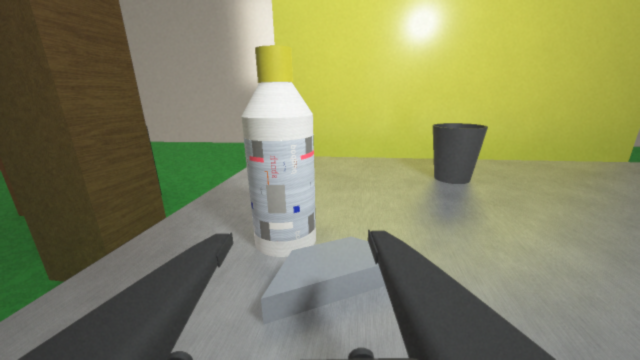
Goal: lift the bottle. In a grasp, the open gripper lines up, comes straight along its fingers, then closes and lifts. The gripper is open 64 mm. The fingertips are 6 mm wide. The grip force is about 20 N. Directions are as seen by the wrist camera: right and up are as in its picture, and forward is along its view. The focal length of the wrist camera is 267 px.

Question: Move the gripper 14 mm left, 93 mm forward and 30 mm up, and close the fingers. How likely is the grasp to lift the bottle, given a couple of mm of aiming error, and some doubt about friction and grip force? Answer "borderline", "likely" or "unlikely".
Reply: unlikely

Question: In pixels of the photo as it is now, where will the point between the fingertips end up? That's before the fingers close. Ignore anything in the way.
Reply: (291, 175)
